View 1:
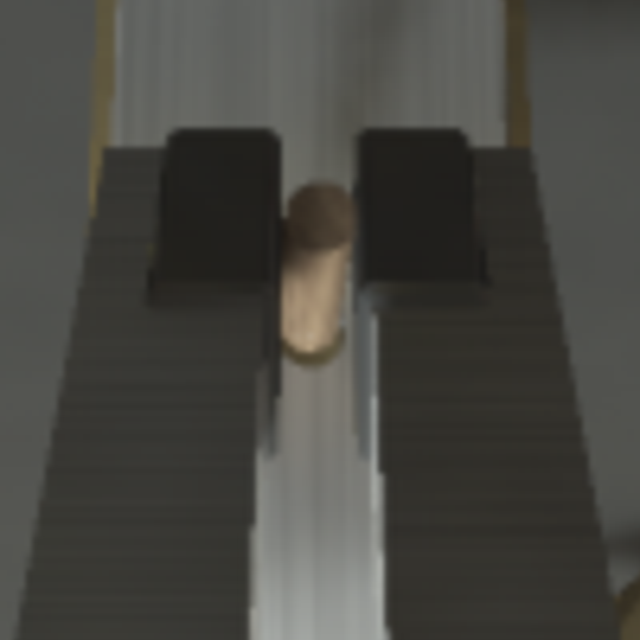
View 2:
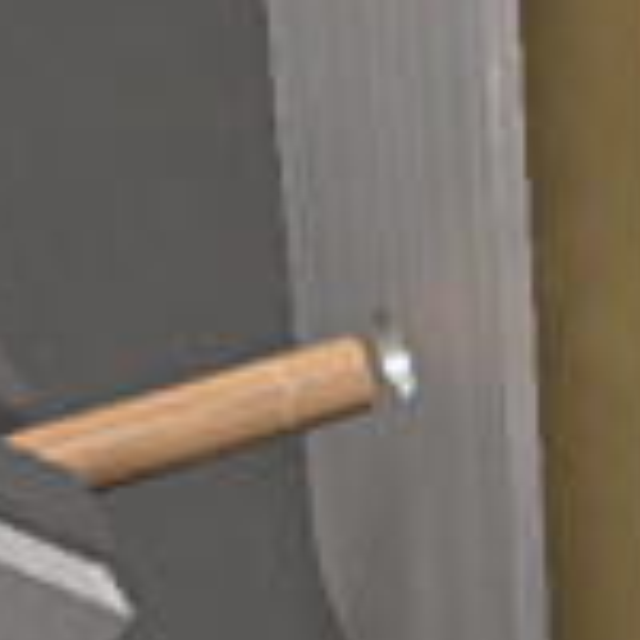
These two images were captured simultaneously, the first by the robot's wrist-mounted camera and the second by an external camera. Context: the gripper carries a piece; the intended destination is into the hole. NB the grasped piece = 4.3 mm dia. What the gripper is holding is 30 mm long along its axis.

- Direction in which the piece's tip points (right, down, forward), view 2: [0.91, -0.22, 0.36]

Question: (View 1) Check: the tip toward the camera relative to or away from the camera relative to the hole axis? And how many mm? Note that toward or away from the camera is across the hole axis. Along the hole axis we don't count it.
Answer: 0 mm
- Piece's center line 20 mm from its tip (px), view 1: [316, 256]
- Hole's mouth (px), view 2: [392, 352]

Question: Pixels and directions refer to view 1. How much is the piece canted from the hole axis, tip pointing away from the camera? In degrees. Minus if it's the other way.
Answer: 4

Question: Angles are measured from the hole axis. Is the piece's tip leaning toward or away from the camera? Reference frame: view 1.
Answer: It's leaning away from the camera.

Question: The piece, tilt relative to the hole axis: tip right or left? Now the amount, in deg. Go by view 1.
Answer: Left, 1°

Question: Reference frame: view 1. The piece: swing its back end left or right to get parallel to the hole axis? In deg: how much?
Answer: Left, 1°
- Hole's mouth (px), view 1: [310, 335]
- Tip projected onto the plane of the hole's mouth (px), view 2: [394, 359]

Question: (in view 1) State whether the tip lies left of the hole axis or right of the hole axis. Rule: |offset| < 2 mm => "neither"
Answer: neither
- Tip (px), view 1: [309, 320]
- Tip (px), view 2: [357, 373]
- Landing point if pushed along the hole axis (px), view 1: [309, 329]
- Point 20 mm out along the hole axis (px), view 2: [58, 478]
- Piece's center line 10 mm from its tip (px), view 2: [189, 424]
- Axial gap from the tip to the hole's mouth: 2 mm
